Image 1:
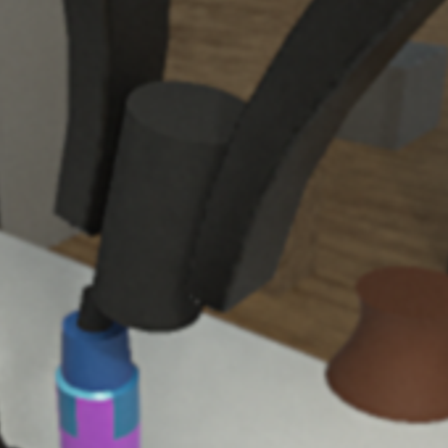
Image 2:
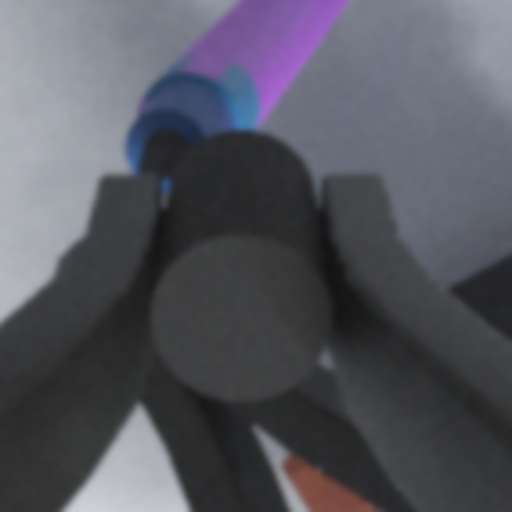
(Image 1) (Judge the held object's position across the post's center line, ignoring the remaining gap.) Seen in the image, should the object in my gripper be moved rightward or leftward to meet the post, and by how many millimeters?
Leftward, 8.4 mm

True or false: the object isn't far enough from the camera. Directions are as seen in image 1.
True

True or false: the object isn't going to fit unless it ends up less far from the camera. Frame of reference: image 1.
False

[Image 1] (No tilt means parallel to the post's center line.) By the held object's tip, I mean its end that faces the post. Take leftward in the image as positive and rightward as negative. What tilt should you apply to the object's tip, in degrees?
-11°

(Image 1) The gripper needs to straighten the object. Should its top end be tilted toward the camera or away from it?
away

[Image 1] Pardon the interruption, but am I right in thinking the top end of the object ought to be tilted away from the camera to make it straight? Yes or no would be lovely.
Yes

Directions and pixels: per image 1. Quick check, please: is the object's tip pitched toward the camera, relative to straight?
No
